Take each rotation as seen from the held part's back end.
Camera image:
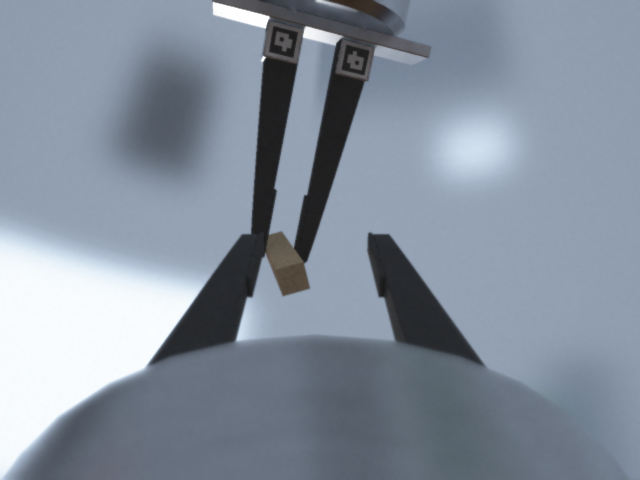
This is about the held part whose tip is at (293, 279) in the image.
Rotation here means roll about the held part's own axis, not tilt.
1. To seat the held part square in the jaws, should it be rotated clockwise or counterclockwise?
counterclockwise
